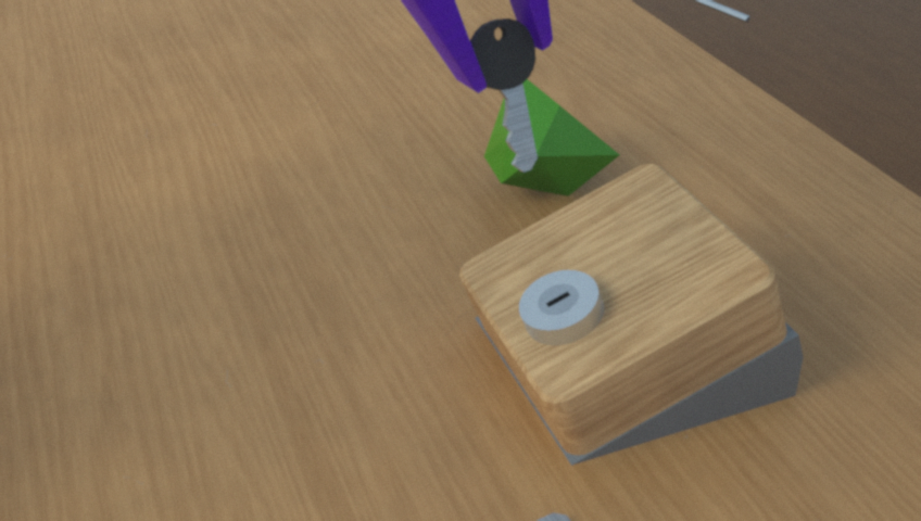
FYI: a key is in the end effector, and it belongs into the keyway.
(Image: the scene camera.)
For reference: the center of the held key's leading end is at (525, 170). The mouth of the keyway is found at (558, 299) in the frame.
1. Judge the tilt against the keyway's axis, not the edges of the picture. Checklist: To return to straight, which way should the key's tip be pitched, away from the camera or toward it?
The tip should be pitched 23° away from the camera.

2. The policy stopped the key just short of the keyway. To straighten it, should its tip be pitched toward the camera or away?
Its tip should be pitched away from the camera.

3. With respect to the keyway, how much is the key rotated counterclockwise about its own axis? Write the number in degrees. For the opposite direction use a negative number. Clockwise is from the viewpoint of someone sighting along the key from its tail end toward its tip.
10

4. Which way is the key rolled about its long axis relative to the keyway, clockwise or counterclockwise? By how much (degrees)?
Counterclockwise, 10 degrees

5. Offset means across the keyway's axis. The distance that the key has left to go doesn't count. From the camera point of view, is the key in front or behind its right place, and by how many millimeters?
In front, 3.1 mm

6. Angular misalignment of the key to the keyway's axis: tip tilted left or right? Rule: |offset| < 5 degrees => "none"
Left

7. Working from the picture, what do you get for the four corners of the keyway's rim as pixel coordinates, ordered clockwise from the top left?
(545, 303), (567, 291), (570, 295), (548, 307)

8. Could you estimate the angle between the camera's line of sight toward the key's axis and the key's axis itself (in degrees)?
77 degrees

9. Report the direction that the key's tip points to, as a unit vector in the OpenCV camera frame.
[0.21, 0.93, 0.29]

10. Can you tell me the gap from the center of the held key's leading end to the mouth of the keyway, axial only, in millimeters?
57.0 mm

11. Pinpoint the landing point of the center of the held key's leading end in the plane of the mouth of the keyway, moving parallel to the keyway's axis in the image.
(575, 299)

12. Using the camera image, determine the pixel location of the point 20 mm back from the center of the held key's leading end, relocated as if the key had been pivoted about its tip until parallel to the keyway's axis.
(505, 118)
